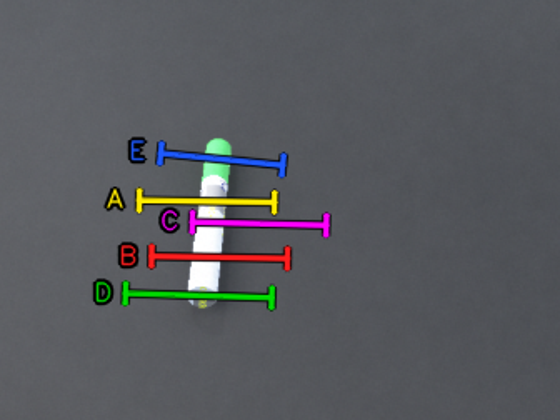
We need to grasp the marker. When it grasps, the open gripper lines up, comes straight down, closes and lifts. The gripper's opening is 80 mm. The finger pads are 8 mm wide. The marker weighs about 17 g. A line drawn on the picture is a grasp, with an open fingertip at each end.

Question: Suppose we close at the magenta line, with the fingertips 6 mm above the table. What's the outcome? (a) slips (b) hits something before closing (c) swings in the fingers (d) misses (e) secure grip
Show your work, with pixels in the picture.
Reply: Open fingertips: (192, 222) and (326, 225)
Way in: clear.
The fingers overlap it by 10 mm from their tips.
Width at the pads: 16 mm
Once gripped, the pads press on it about 5° from head-on.
Weight: about 17 g
Center of mass: (211, 215), 4 mm horizontally from the middle of where it's gripped
The pads can hold that.
Answer: e
